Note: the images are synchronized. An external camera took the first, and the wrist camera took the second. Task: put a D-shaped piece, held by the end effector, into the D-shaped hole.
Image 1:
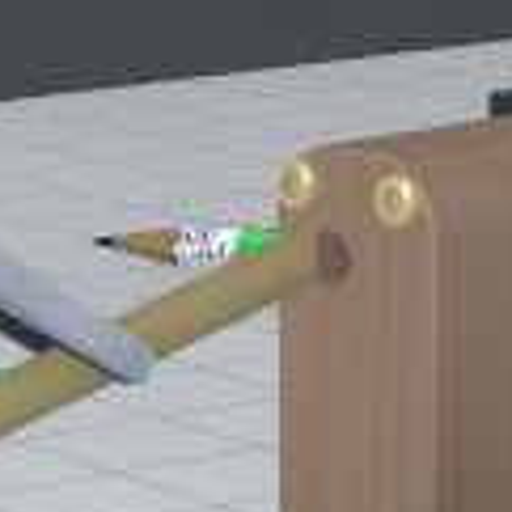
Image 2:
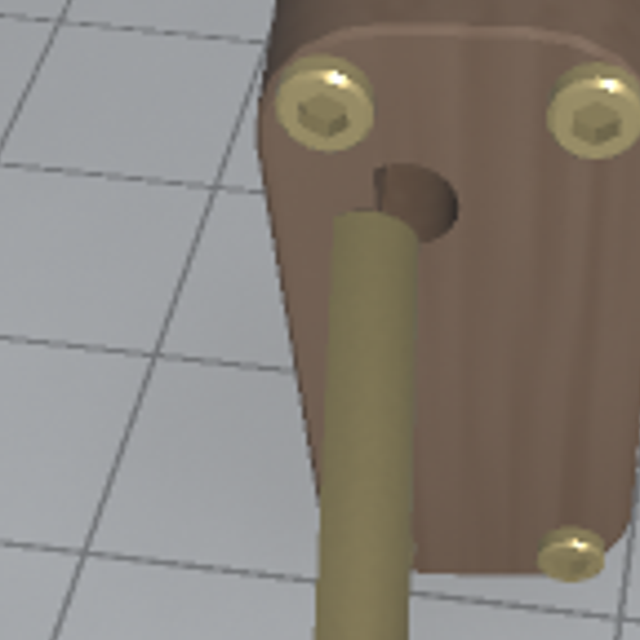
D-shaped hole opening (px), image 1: [329, 259]
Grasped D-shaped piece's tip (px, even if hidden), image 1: [297, 260]
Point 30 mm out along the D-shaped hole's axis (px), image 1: [154, 291]
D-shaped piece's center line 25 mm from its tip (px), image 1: [158, 328]
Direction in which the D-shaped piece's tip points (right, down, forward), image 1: [0.75, -0.36, 0.55]
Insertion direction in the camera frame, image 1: [0.79, -0.16, 0.59]
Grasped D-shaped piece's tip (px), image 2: [368, 237]
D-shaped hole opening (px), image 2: [406, 205]
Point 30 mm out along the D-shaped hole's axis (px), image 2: [375, 533]
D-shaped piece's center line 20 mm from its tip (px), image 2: [358, 486]
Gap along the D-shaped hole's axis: 3.4 mm
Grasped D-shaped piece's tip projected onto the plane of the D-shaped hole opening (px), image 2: [371, 204]
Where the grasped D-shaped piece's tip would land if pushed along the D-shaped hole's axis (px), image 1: [316, 257]

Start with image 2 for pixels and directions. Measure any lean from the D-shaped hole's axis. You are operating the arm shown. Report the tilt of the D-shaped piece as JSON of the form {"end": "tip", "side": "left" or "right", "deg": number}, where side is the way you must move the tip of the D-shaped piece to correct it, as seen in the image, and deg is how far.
{"end": "tip", "side": "right", "deg": 3.3}

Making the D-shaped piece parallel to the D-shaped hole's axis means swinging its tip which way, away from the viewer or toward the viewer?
Away

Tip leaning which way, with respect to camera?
Toward the camera.
